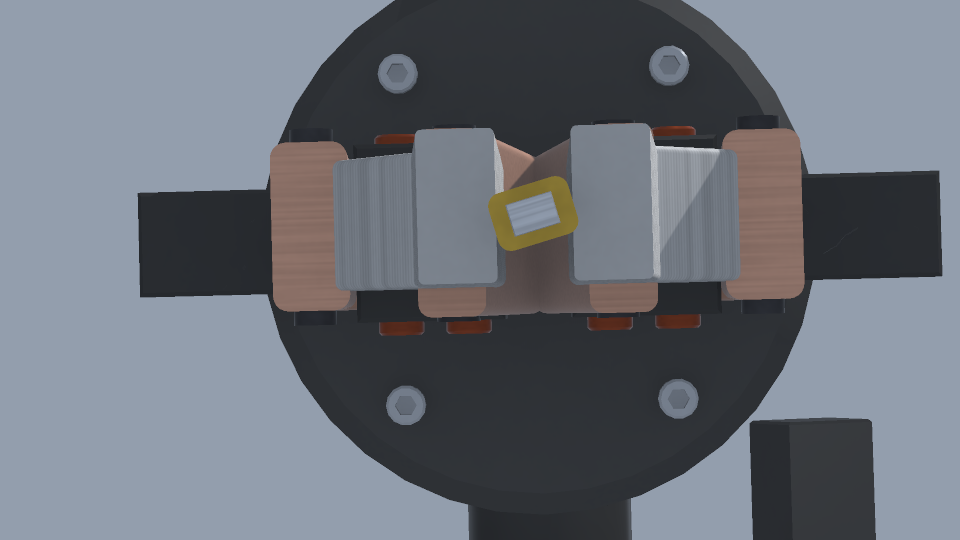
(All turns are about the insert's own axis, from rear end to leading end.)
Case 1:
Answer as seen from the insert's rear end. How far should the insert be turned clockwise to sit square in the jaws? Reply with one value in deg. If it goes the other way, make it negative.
-16

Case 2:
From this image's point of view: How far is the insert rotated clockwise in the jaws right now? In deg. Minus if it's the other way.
-16

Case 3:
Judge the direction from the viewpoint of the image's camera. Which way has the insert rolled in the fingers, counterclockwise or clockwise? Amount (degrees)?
counterclockwise, 16°
